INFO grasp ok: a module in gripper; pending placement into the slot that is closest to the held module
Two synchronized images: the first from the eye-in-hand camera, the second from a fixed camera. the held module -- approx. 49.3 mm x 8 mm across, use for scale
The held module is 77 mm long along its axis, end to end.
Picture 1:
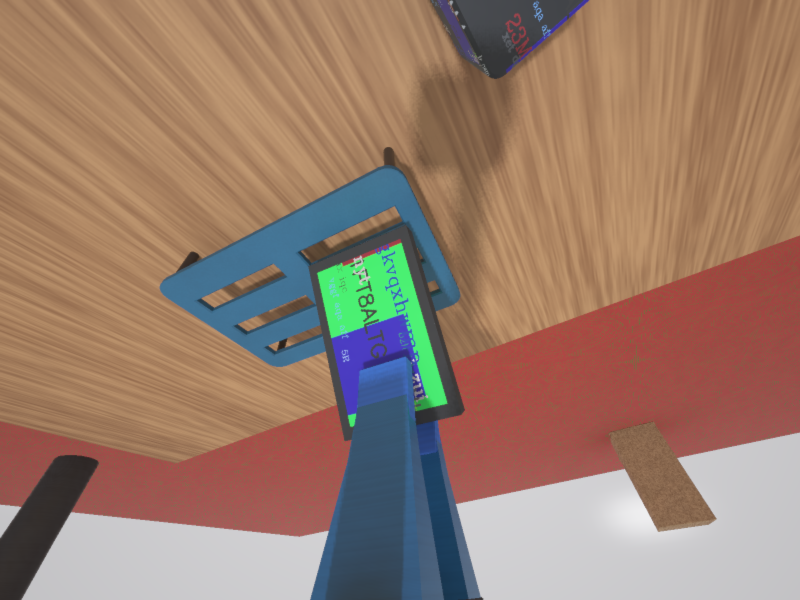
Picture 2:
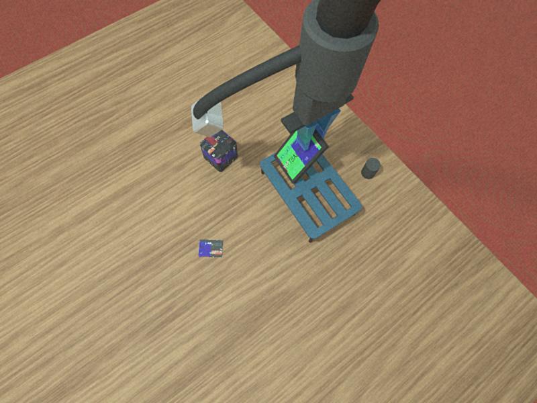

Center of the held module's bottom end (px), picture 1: [358, 249]
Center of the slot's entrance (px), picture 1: [349, 239]
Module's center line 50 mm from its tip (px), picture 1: [386, 358]
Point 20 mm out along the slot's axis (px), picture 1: [347, 266]
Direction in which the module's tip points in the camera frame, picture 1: [-0.26, -0.94, 0.22]
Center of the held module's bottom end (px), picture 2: [284, 169]
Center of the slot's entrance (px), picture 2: [283, 174]
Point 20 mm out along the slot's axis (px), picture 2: [284, 167]
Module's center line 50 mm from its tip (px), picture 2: [304, 146]
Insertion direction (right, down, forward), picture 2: [-0.02, 0.37, 0.93]
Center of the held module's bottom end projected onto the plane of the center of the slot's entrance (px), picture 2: [284, 171]
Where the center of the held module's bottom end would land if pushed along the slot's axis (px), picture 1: [359, 241]

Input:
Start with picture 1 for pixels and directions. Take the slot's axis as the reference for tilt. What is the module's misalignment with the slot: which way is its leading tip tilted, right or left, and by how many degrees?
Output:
Left, 17 degrees

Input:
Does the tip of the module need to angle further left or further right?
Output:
Further right

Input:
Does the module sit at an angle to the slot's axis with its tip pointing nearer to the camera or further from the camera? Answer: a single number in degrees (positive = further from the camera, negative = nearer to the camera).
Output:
-28

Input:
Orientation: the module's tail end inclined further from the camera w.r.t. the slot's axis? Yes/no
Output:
Yes

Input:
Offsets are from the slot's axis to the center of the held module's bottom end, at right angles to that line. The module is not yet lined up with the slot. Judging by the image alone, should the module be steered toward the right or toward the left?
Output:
Toward the left

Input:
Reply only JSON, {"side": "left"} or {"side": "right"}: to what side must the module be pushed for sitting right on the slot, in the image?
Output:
{"side": "left"}

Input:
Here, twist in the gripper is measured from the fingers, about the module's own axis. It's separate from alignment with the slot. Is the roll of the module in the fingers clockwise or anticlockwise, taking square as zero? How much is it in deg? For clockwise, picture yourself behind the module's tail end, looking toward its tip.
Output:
Clockwise, 1 degree

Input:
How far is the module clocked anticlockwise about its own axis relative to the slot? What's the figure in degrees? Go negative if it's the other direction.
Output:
0

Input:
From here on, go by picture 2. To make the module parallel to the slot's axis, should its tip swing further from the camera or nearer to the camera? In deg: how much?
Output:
Further, 21 degrees
